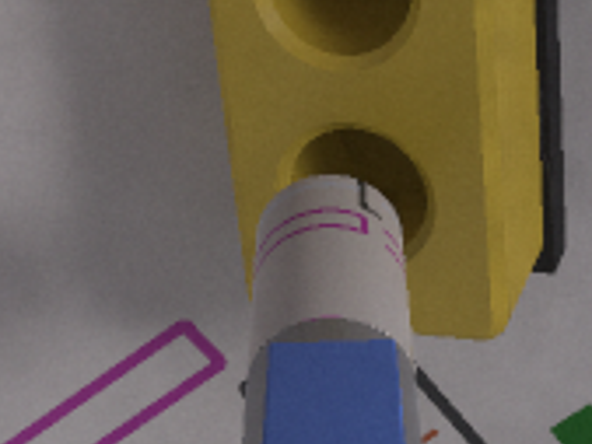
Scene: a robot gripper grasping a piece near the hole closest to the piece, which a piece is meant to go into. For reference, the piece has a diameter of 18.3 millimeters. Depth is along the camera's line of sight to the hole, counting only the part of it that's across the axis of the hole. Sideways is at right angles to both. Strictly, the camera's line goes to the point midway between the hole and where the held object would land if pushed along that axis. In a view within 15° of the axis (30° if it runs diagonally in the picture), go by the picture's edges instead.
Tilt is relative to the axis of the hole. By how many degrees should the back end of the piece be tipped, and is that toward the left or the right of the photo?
17°, toward the left.

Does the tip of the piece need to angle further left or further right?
Further right
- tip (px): (329, 237)
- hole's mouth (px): (354, 199)
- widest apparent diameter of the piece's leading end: 145 px
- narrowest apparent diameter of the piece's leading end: 124 px
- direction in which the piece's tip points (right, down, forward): [-0.02, -0.47, 0.88]
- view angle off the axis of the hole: 33°
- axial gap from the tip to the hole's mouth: 11 mm
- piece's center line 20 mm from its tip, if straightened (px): (272, 317)
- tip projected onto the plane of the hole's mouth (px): (355, 200)
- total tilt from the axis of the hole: 19°
